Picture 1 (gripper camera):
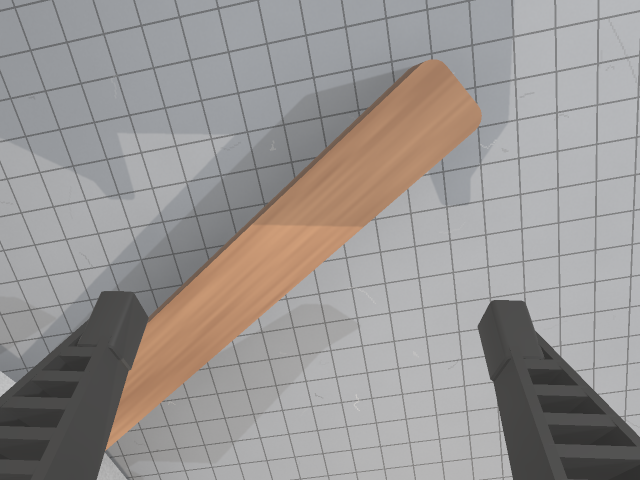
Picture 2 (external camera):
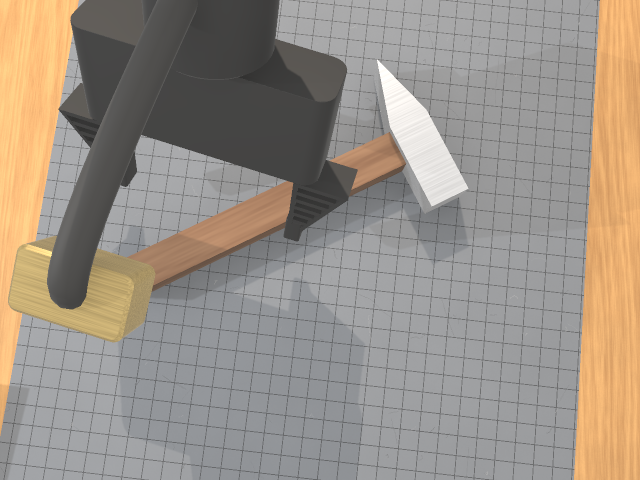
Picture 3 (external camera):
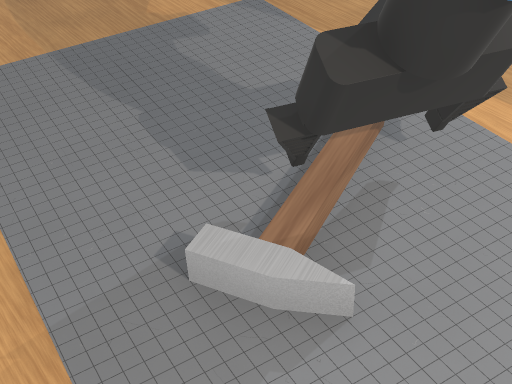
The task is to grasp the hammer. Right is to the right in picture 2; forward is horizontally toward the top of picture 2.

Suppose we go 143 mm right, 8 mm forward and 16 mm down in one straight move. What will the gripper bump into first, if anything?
The hammer
